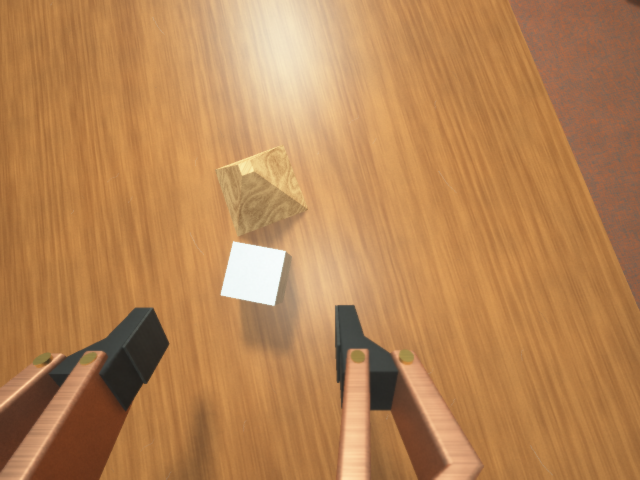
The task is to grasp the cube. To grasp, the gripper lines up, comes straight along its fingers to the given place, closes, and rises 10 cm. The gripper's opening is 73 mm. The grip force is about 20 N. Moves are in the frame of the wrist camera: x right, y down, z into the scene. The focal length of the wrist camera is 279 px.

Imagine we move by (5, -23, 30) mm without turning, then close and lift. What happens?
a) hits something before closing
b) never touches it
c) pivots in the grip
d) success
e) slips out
d
